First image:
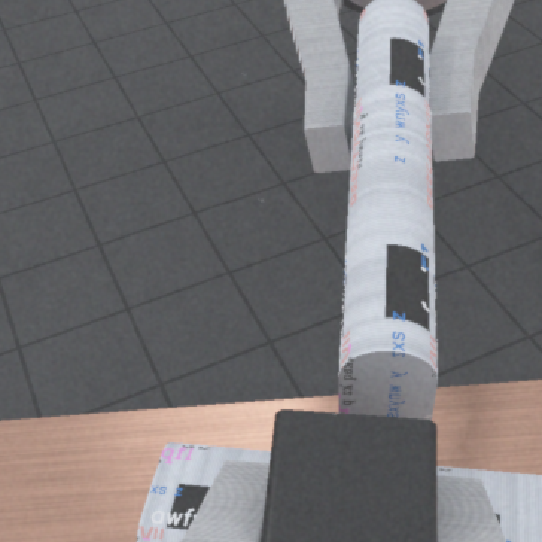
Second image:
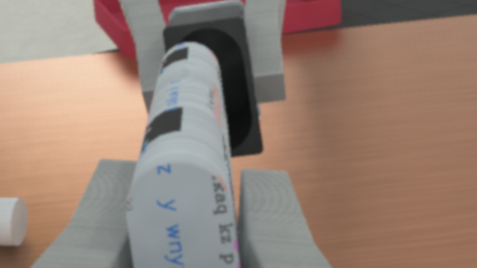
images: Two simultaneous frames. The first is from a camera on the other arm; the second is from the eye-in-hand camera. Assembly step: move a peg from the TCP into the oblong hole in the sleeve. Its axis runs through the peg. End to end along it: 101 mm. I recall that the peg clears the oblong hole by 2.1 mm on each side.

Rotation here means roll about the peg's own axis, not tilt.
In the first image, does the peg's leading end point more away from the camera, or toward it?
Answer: toward
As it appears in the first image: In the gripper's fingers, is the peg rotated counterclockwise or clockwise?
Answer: clockwise
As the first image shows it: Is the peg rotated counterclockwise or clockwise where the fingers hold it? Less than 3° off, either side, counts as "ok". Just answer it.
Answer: clockwise
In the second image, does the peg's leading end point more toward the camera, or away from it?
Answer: away
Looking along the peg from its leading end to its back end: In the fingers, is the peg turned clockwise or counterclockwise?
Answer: clockwise
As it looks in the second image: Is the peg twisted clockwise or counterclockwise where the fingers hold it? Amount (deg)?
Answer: counterclockwise, 11°
